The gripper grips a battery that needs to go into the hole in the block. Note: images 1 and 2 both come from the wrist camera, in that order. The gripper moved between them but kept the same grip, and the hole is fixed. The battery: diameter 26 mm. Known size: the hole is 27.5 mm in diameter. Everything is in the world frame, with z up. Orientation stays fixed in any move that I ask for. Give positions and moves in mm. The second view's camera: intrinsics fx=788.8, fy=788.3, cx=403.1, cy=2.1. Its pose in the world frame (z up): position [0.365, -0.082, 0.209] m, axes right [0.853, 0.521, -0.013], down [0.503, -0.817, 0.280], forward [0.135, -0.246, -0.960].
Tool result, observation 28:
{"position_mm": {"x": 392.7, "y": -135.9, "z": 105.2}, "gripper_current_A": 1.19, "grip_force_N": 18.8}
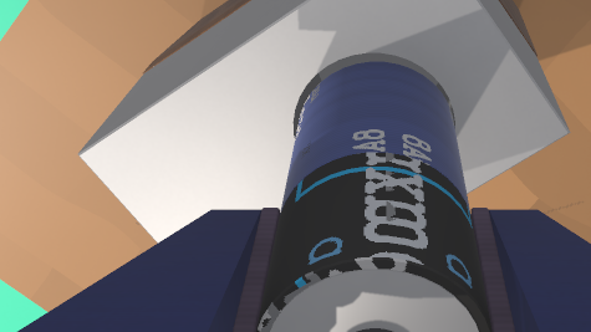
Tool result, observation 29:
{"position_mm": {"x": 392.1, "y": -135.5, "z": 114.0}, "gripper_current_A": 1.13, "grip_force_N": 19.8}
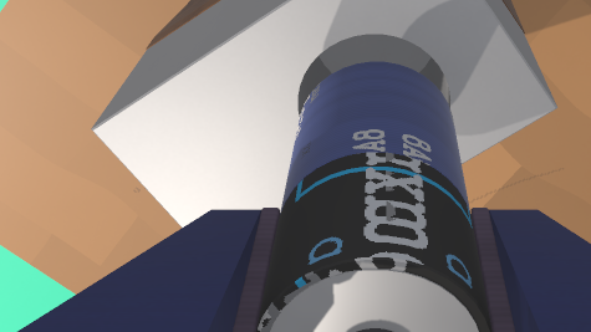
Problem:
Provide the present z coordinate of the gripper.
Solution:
114.0 mm
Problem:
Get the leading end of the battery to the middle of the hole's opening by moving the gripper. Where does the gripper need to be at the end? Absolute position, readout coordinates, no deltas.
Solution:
{"x": 391.2, "y": -135.6, "z": 103.7}
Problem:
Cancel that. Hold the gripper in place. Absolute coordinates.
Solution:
{"x": 392.1, "y": -135.5, "z": 114.0}
